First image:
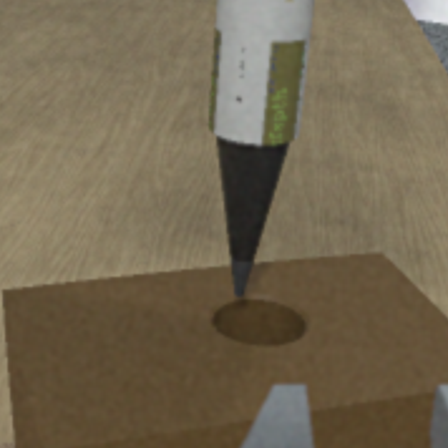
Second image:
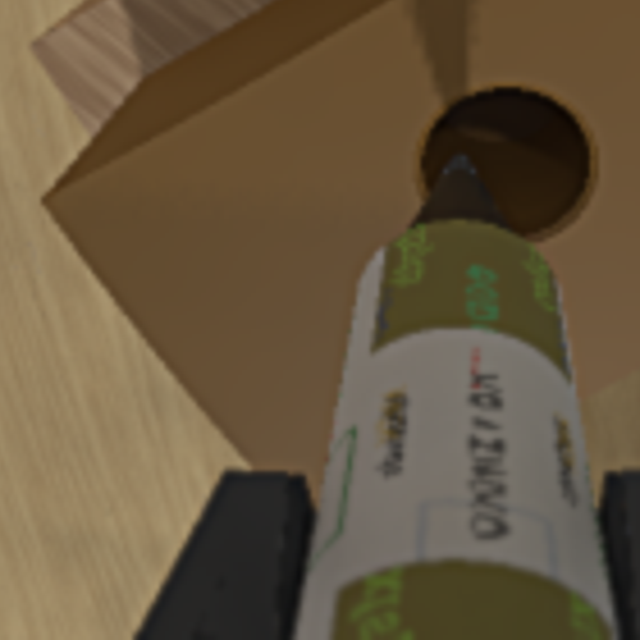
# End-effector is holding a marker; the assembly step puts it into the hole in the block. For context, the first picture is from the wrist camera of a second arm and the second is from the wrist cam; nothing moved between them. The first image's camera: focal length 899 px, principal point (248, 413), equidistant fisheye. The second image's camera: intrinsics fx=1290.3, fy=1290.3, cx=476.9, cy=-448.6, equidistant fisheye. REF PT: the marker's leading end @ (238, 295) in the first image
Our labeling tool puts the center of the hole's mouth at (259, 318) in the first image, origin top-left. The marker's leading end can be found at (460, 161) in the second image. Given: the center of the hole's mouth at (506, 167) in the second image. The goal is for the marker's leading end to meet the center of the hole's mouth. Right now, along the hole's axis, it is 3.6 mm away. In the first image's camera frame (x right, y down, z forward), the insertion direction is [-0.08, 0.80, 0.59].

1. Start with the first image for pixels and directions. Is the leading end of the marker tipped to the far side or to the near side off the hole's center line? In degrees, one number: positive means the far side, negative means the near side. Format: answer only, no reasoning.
0
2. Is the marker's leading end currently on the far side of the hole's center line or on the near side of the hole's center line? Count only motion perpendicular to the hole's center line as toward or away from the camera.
Far side
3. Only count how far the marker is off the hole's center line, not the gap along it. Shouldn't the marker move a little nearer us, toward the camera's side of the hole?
Yes
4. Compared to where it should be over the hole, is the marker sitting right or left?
left
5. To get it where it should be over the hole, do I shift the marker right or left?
right
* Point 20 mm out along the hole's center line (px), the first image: (268, 238)
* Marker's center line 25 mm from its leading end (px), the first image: (248, 193)
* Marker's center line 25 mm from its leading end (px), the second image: (459, 246)
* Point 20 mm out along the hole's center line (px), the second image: (512, 232)
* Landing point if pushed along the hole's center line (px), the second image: (460, 150)
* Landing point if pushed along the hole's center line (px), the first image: (237, 309)
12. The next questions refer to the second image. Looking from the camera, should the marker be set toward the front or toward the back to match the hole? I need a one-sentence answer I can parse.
It should be set toward the back.
